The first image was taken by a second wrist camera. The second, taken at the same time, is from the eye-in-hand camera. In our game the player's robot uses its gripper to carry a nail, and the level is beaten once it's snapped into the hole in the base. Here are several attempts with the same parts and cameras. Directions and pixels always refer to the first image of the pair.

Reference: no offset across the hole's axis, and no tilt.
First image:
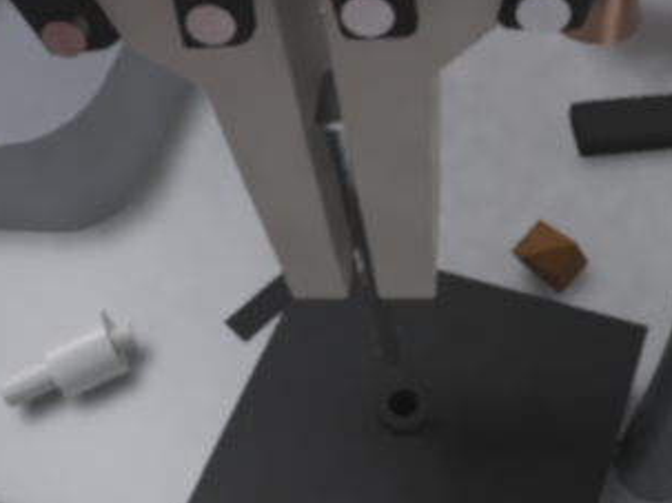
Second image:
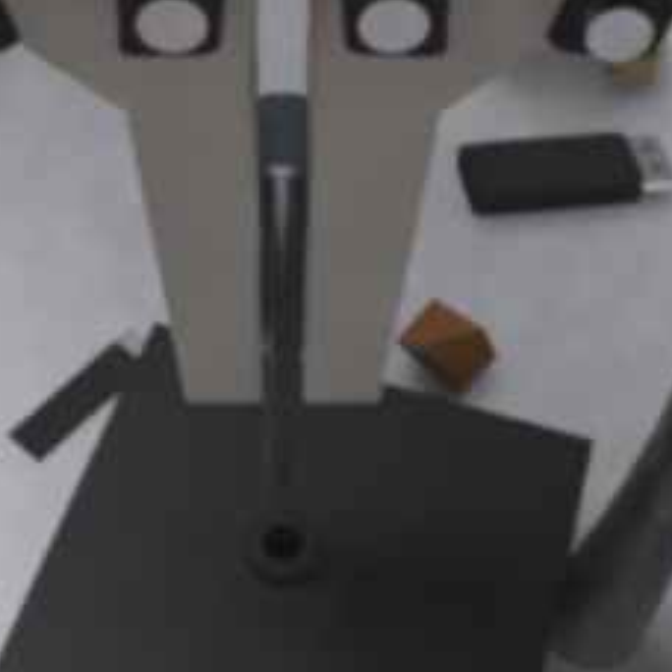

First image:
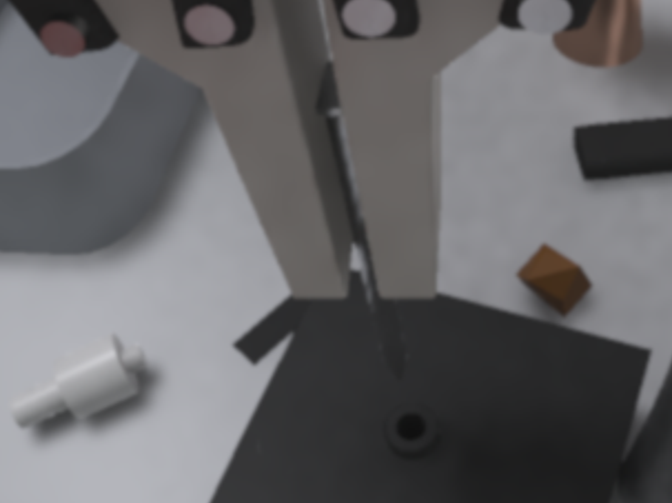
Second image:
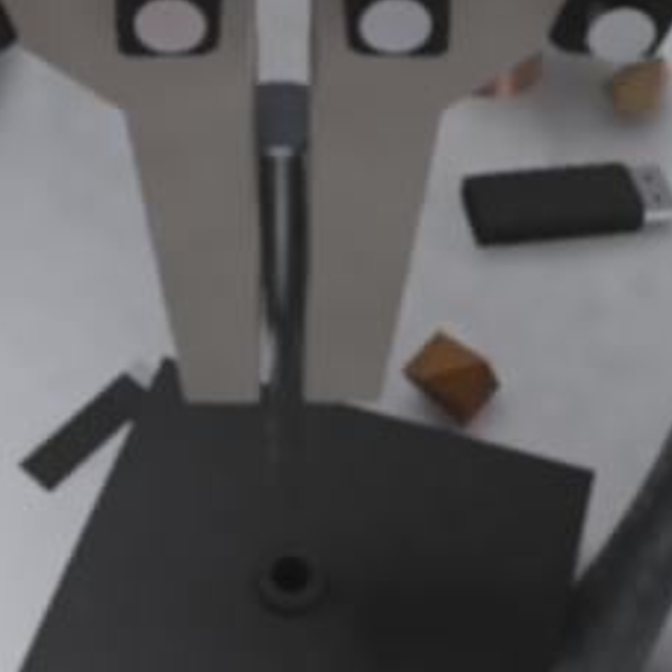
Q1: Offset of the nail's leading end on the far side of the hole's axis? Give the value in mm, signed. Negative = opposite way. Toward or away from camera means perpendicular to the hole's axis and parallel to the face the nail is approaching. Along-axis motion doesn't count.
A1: -0.1
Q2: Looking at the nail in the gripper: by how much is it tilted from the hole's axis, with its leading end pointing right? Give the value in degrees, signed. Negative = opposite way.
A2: 0
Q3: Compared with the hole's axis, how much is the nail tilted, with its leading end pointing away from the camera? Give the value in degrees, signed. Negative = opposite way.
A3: -3
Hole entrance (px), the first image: [411, 426]
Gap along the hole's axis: 19.3 mm
